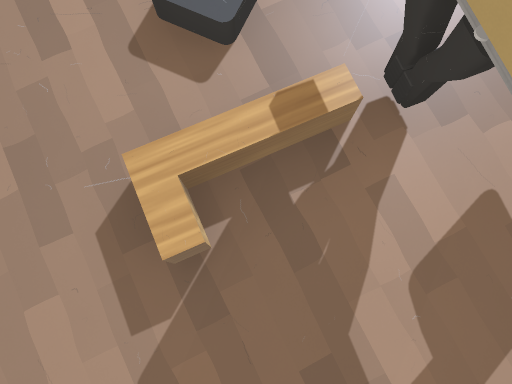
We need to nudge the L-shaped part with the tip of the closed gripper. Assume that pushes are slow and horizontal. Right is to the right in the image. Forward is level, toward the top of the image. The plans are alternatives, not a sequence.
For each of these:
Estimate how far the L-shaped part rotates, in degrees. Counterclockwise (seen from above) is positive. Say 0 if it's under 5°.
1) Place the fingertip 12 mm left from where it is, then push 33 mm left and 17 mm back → 0
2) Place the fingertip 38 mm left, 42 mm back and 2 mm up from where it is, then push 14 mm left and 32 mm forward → 23
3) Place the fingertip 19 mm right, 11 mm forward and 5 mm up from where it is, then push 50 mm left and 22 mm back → 0
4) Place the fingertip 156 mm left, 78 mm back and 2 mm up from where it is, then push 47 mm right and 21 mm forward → 0
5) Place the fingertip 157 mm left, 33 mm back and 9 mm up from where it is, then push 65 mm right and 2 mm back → 7
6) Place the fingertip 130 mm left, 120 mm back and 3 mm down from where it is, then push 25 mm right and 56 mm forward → 0
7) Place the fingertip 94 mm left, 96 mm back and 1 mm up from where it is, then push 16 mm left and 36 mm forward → -22
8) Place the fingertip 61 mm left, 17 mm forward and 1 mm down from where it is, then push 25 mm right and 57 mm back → -39
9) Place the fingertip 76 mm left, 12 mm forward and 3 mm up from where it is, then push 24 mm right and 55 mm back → -42
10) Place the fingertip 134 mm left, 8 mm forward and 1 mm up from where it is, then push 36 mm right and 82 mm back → 44
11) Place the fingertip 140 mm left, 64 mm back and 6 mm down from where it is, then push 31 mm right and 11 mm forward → 0
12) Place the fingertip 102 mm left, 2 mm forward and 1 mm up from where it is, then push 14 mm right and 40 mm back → 15
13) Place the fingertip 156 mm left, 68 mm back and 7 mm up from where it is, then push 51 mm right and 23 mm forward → 0
